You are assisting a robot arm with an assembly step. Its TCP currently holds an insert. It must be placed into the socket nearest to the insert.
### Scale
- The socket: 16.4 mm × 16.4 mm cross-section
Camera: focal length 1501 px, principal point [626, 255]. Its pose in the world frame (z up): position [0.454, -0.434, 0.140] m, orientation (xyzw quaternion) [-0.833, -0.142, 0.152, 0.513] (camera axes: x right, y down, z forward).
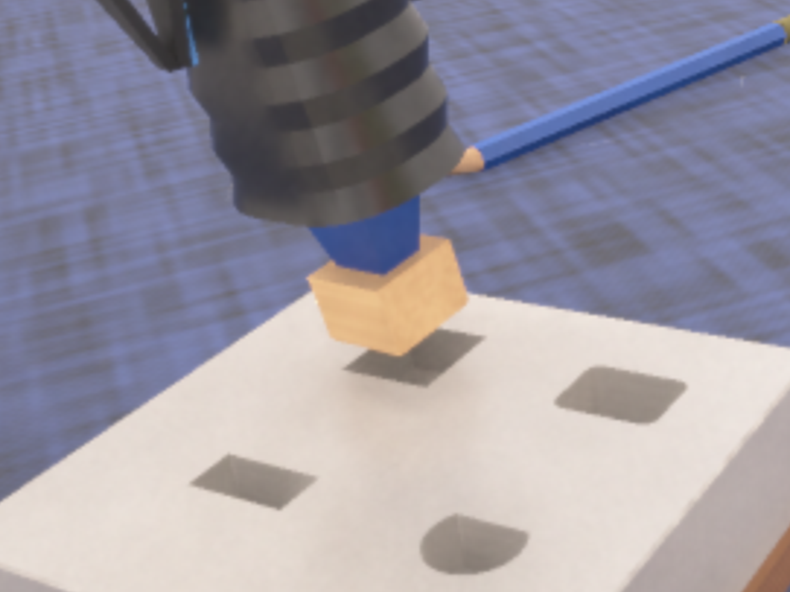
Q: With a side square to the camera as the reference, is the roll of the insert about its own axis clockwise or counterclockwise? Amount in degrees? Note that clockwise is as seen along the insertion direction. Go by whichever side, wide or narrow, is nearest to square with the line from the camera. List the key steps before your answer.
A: Across its tip, its midline runs from [367, 348] to [433, 298]
Square to the camera, that would run from [354, 338] to [446, 306]
So it's rolled about 36° counterclockwise
Answer: Counterclockwise, 36 degrees

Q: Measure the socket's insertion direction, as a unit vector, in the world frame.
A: [0.00, 0.00, -1.00]

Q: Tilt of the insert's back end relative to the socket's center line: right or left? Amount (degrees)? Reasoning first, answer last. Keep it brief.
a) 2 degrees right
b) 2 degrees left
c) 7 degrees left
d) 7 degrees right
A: Tip at [400, 322]
50 mm back along its center line: [296, 25]
If it were straight, that would be at [340, 13]
The difference has a component of 45.5 px left
At about 7.16 px/mm, that's 45.5 / 7.16 = 6.4 mm
Its back end leans asin(6.4 / 50) = 7° that way, so its tip points right
Answer: c

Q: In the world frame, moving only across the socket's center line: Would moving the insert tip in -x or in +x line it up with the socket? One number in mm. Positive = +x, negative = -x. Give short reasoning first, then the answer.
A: Move right ≈ 1.2 mm, along [0.81, 0.59, 0.00]
Move away from the camera ≈ -1.3 mm, along [-0.59, 0.81, 0.00]
x: 1.2 × 0.81 + -1.3 × -0.59 = 1.7 mm
Answer: 1.7

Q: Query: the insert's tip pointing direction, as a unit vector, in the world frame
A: [0.10, 0.09, -0.99]

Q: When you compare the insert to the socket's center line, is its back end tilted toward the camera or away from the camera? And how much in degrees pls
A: Toward, 1 degree

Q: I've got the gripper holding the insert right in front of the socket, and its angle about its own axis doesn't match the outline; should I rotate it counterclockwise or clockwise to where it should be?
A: Rotate it 9° counterclockwise.

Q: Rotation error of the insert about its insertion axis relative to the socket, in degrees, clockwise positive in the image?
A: +9

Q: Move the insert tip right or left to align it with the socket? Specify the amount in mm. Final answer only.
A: Right, 1.2 mm
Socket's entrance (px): [415, 353]
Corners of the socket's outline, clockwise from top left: [341, 369], [404, 321], [487, 337], [425, 387]
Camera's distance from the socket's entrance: 23.9 cm
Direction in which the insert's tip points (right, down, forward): [0.23, 0.86, 0.46]
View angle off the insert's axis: 63 degrees
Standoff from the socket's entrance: 5.1 mm
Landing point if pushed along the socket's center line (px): [406, 350]
